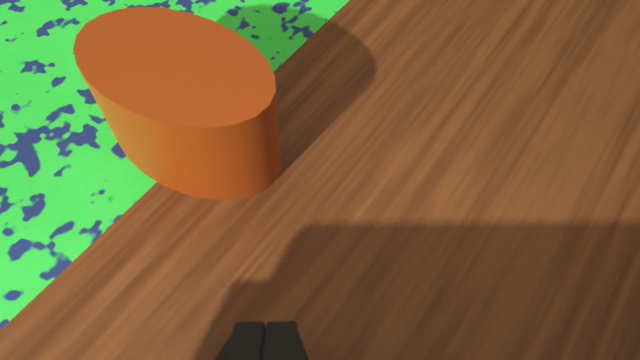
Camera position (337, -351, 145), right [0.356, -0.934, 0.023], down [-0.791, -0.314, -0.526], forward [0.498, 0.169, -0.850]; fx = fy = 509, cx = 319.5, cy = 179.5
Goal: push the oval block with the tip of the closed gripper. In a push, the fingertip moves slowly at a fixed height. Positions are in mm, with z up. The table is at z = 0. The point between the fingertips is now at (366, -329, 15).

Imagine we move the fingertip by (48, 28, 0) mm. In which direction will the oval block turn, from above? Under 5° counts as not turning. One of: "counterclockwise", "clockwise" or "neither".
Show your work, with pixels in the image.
The push goes from (266, 334) to (246, 153).
In the image, it goes mostly up.
The center of mass is at (186, 106). Projected to the push's height, it's at (188, 114).
The push's line passes right of the center of mass.
Pushing up, right of the center of mass, turns it counterclockwise.
Answer: counterclockwise

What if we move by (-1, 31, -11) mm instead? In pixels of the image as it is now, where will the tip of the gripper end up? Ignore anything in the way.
(167, 308)

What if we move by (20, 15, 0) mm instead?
(246, 246)

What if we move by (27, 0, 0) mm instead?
(305, 244)
